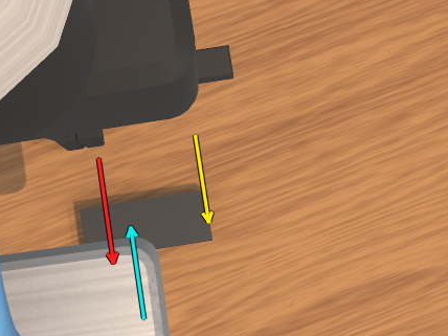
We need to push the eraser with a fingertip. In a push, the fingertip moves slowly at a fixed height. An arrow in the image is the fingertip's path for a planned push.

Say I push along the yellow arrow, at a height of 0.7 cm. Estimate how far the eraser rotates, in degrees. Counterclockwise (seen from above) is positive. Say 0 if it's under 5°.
-33
